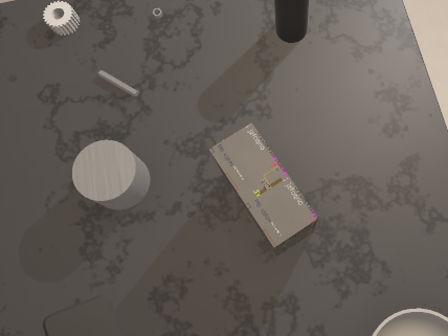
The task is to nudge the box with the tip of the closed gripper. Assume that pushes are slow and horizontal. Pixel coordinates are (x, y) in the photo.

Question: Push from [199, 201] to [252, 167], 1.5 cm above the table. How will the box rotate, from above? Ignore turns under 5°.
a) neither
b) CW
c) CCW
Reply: b
